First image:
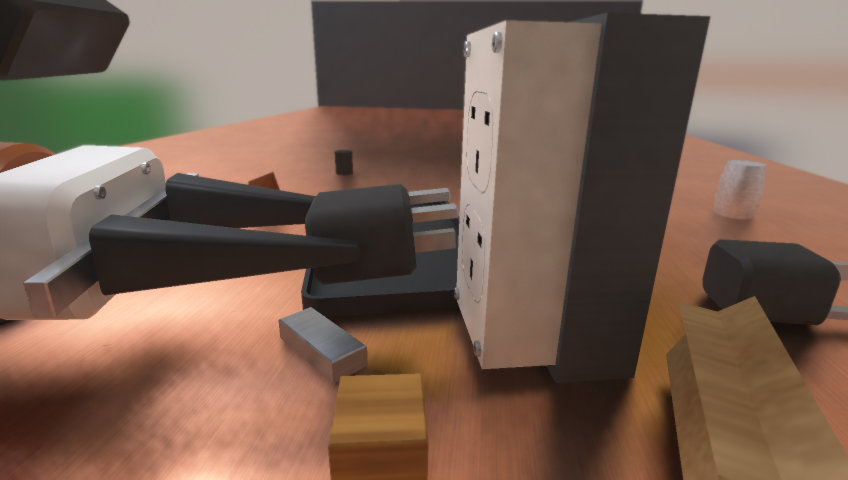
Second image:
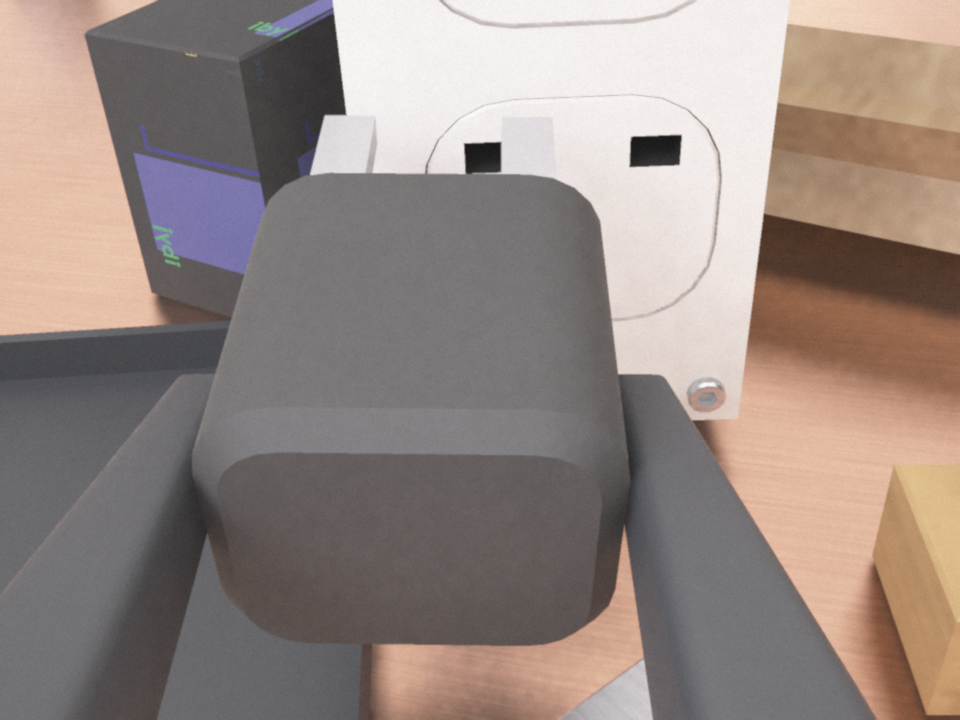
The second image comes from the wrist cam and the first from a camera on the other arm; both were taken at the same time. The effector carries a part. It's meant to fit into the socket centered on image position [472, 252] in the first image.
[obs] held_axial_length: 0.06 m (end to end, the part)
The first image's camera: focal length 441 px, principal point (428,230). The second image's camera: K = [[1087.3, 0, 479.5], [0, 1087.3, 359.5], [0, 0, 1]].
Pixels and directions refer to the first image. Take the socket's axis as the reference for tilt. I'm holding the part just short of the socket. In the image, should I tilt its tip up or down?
Down
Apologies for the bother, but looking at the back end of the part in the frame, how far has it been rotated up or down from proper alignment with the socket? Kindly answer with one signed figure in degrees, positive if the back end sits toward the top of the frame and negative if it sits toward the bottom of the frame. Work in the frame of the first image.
-4.9°
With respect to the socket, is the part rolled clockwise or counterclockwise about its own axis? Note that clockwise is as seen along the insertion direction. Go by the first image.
Clockwise
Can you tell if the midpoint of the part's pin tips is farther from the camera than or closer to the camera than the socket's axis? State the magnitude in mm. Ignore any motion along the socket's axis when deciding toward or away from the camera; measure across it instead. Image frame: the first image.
Farther, 14.0 mm
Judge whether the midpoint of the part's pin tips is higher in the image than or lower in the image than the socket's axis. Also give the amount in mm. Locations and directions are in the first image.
Higher, 12.7 mm
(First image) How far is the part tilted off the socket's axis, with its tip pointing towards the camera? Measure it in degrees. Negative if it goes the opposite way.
3.2
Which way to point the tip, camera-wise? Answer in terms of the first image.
Away from the camera.
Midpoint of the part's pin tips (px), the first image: (454,222)
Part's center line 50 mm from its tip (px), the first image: (339,235)
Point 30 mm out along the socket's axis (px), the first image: (398,254)
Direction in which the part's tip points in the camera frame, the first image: [0.99, -0.11, 0.06]
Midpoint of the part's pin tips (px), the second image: (441,192)
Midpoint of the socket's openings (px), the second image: (572,217)
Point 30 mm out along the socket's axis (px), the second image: (590,342)
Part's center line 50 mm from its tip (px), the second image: (419,475)
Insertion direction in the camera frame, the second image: [0.00, -0.59, 0.81]
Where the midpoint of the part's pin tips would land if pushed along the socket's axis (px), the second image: (441,177)
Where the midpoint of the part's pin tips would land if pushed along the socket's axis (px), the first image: (464,222)
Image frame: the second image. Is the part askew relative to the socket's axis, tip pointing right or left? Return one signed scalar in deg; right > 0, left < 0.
1.4
